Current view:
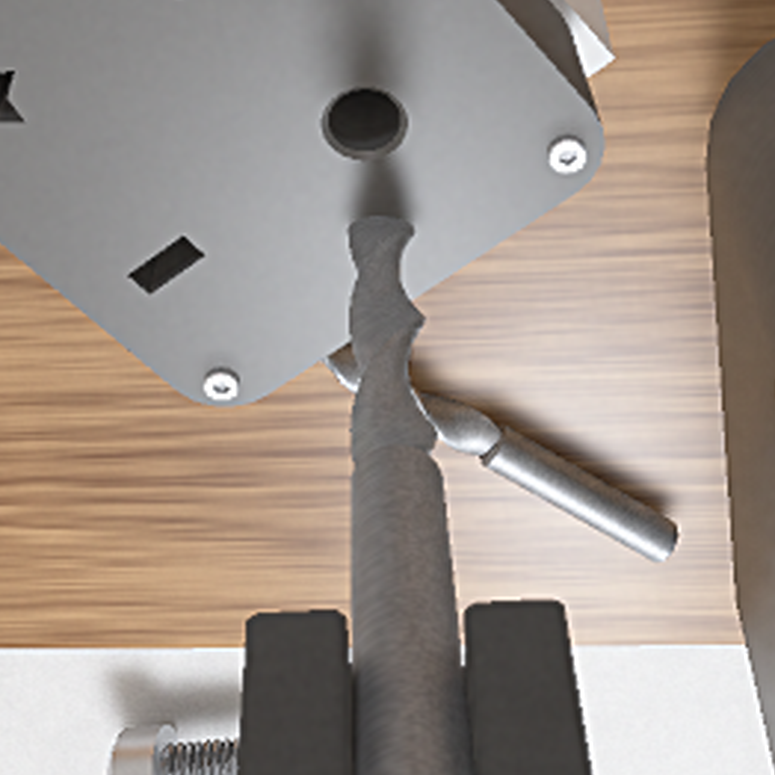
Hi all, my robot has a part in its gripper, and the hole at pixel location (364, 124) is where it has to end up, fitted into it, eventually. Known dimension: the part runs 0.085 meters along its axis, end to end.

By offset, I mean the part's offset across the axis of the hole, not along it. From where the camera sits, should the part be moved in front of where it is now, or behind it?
in front

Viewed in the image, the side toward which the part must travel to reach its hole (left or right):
Left

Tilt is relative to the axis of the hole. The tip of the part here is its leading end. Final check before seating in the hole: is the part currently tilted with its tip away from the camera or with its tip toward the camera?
It is tilted with its tip 9° away from the camera.
